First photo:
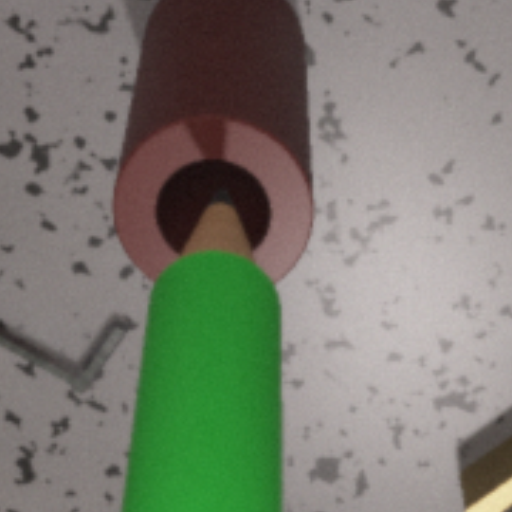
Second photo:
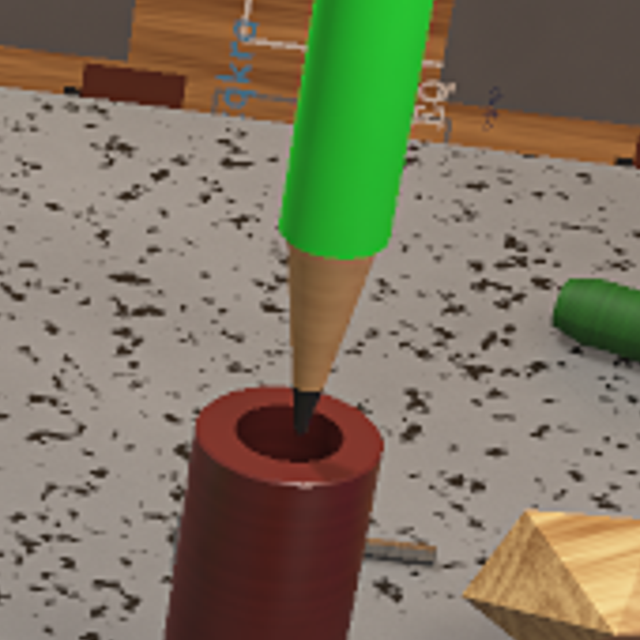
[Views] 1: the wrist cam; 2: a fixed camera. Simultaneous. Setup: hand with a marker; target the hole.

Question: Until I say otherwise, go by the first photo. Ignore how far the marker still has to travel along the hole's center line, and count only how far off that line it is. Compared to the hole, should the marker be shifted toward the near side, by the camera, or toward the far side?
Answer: Toward the far side, 4.4 mm.
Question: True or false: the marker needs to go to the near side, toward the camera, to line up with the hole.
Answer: False
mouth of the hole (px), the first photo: (213, 213)
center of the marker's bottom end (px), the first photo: (222, 193)
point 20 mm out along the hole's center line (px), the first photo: (208, 283)
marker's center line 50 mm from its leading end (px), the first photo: (210, 392)
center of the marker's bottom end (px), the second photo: (300, 432)
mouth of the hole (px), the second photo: (289, 433)
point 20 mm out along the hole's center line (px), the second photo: (310, 311)
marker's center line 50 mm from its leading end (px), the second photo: (354, 112)
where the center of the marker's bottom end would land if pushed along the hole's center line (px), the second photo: (297, 449)
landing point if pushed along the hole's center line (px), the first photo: (222, 184)
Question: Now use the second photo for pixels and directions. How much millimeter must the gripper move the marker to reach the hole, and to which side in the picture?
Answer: 1.5 mm to the left
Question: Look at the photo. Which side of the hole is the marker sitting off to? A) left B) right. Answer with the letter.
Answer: B
